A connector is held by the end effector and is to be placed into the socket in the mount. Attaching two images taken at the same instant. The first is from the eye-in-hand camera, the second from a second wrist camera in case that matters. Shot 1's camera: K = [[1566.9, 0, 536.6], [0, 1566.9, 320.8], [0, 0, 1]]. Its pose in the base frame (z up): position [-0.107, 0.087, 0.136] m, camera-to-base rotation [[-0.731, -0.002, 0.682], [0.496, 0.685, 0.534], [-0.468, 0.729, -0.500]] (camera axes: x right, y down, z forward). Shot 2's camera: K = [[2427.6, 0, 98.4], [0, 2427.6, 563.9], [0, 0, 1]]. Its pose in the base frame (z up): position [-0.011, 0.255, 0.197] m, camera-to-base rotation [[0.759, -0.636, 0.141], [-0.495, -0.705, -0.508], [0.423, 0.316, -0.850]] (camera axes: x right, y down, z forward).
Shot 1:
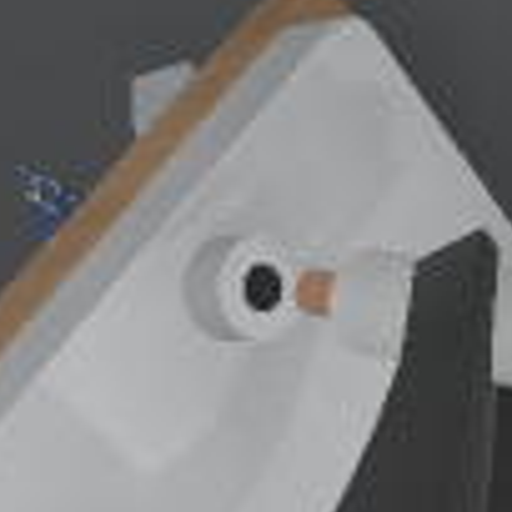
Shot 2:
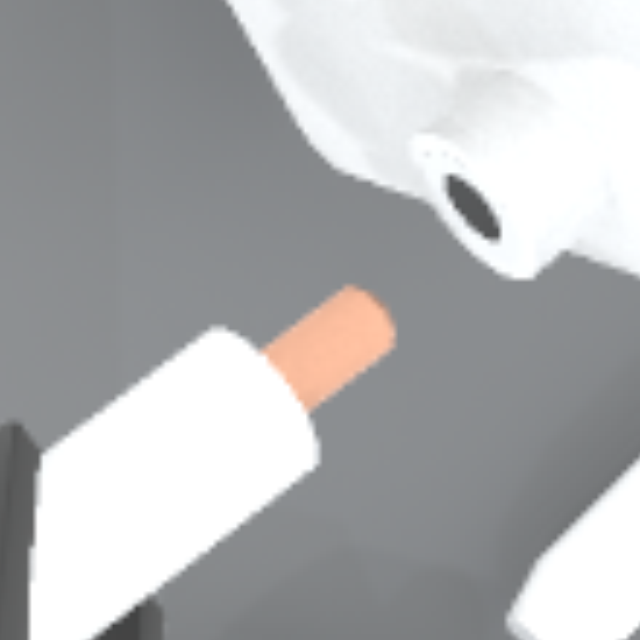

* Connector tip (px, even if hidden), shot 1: (308, 290)
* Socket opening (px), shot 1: (262, 287)
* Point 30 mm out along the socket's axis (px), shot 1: (428, 284)
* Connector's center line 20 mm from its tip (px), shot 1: (424, 311)
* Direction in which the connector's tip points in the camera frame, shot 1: [-0.74, -0.13, 0.67]
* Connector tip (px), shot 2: (376, 311)
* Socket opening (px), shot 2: (472, 207)
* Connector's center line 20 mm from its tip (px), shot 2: (162, 474)
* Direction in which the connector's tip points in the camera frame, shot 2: [0.77, -0.59, 0.26]
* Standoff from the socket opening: 10.8 mm
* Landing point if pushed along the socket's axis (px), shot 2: (487, 218)
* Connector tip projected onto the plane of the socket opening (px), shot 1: (253, 291)
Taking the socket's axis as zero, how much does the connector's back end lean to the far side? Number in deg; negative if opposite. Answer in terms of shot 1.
1
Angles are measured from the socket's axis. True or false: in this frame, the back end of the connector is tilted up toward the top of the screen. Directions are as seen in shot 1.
False
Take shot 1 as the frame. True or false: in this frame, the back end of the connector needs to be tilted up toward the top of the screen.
True
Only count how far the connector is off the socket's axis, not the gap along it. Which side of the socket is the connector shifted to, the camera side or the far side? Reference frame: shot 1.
The camera side, 1.5 mm.
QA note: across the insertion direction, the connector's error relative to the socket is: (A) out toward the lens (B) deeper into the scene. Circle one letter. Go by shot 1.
A
